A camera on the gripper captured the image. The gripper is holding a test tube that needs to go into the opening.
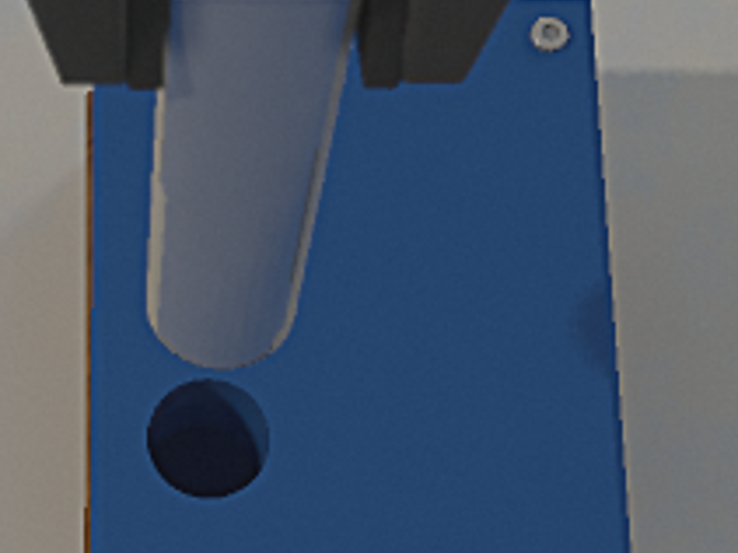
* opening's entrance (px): [208, 438]
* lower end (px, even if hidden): [220, 307]
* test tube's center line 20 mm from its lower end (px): [237, 178]
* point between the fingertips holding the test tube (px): [258, 41]
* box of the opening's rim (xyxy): [147, 379, 269, 498]
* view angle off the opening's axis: 13°
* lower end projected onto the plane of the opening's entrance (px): [197, 431]
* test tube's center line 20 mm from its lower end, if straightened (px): [235, 226]
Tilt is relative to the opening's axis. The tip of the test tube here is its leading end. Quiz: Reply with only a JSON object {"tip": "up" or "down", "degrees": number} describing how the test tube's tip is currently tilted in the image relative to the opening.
{"tip": "down", "degrees": 11}
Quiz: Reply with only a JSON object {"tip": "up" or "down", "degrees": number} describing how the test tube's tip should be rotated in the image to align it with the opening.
{"tip": "up", "degrees": 11}
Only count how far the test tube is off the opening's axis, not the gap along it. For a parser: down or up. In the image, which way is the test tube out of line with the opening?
up
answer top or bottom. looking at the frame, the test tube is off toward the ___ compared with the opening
top
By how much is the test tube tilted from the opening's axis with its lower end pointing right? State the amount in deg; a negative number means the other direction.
-1
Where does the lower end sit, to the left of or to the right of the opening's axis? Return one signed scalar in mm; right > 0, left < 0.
-1.2
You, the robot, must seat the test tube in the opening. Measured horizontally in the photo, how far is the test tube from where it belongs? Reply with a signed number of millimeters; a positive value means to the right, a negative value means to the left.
-1.2 mm
